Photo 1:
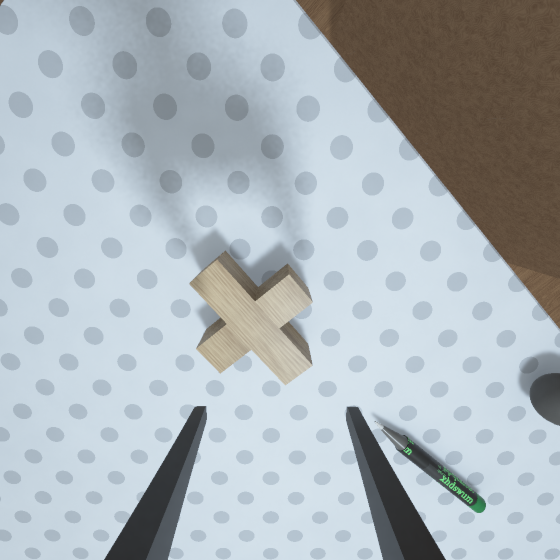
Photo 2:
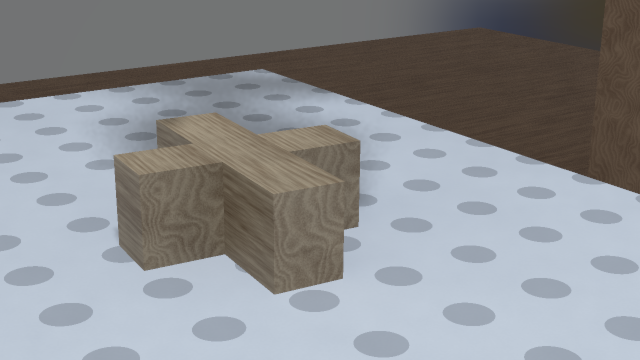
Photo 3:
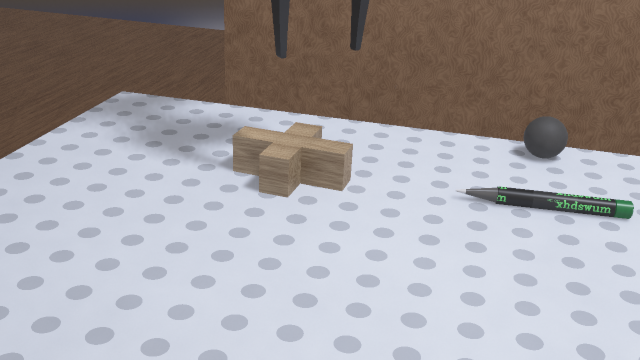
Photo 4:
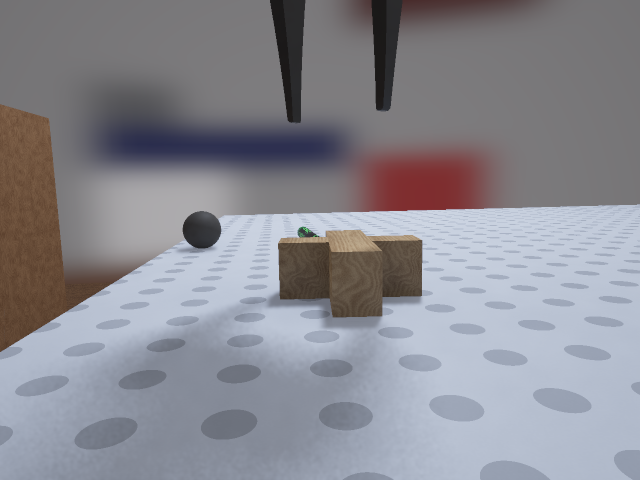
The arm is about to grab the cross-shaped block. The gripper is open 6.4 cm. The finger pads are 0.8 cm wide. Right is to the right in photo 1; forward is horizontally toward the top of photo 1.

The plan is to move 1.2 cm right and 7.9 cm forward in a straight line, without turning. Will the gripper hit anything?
No
